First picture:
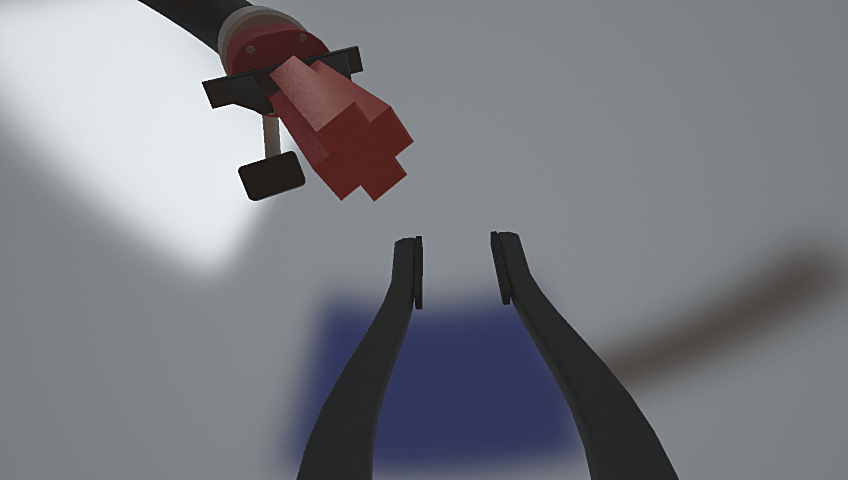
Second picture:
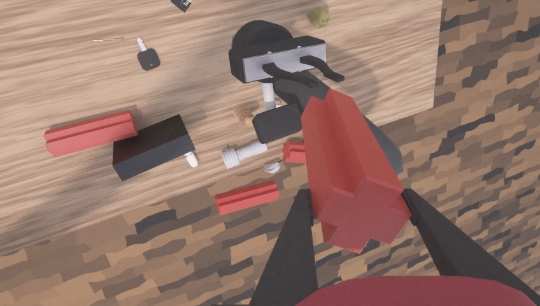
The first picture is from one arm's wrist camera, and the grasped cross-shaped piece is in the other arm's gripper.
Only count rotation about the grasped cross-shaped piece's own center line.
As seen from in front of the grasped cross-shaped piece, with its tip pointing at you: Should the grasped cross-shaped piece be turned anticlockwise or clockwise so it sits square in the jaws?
clockwise
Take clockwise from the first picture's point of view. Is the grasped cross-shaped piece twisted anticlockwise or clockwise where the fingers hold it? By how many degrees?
anticlockwise, 23.3°
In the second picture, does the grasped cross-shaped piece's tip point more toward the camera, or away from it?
away
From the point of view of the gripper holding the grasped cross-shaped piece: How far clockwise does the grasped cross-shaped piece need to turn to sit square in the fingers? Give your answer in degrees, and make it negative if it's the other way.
-23.3
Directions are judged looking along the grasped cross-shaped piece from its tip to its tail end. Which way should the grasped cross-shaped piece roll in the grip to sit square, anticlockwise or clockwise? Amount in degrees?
clockwise, 23.3°
